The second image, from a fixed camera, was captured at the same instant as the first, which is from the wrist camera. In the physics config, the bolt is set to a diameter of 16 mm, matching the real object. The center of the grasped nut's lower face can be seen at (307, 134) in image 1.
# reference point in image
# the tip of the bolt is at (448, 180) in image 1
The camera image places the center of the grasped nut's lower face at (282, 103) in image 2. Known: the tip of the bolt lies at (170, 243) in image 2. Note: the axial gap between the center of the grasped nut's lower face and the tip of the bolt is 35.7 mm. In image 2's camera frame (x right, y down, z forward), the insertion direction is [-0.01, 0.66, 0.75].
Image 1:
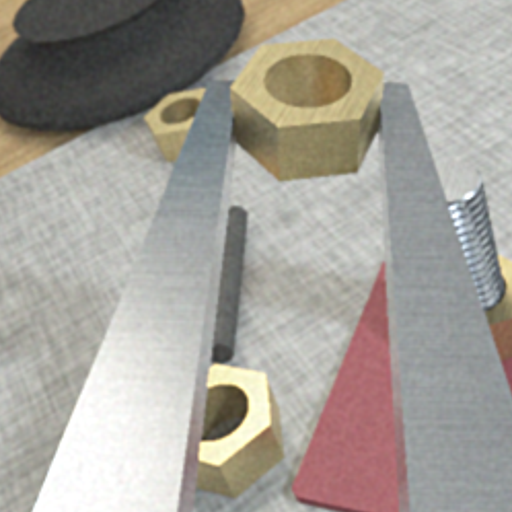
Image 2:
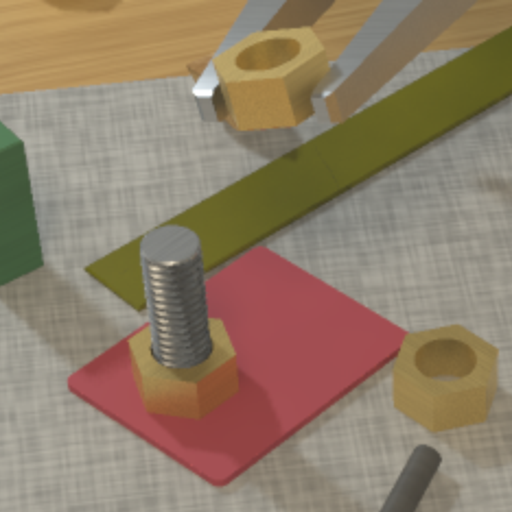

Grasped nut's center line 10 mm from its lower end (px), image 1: (307, 94)
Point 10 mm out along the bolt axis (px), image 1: (440, 147)
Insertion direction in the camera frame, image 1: [0.26, 0.83, 0.50]
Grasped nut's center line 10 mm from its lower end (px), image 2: (271, 67)
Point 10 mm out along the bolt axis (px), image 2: (166, 213)
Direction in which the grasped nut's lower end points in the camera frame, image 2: [0.20, 0.76, 0.62]
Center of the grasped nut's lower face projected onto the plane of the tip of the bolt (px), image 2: (289, 216)
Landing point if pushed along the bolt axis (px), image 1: (349, 263)

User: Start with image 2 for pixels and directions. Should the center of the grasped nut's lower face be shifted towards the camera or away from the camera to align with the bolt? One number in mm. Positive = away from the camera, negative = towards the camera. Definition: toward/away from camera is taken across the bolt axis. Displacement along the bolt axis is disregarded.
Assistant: -7.6

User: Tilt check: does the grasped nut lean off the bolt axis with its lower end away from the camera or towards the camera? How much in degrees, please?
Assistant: Towards, 10.9 degrees

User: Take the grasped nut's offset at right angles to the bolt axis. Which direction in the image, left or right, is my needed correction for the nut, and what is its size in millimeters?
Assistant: Left, 31.2 mm

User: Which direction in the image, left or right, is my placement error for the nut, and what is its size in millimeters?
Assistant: Right, 31.2 mm

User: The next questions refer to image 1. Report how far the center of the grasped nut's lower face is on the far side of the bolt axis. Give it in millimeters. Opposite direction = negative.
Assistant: -18.3

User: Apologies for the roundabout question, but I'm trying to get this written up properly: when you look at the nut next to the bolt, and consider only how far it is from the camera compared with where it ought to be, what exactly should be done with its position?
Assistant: Move it farther from the camera
